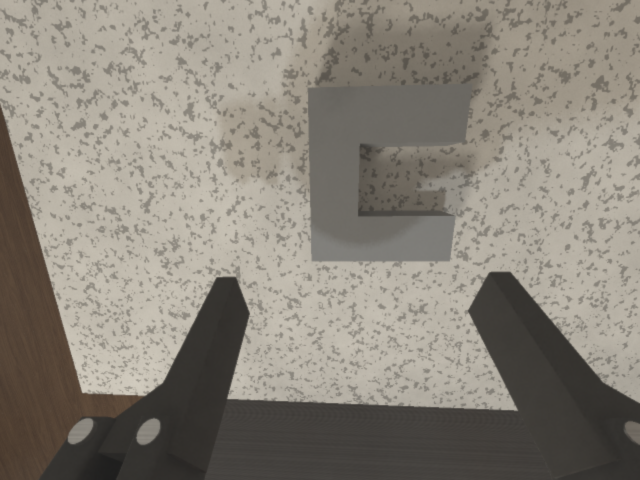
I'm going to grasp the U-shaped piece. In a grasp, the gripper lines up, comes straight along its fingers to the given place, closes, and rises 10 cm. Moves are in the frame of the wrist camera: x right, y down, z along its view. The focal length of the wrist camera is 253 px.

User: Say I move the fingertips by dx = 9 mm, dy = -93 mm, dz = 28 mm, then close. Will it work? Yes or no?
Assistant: No
